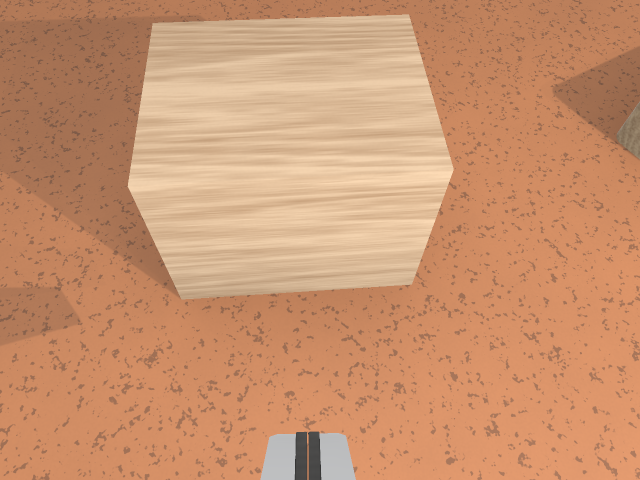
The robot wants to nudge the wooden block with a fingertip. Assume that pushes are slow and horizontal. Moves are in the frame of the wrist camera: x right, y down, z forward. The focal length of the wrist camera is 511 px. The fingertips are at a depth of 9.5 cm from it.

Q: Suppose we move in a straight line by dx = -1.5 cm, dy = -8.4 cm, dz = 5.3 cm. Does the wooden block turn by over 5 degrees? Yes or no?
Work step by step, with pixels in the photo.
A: The push goes from [307, 447] to [260, 85].
In the photo, it goes mostly up.
The center of mass is at [290, 162]. Projected to the push's height, it's at [288, 99].
The push's line passes left of the center of mass.
Pushing up, left of the center of mass, turns it clockwise.
Answer: Yes
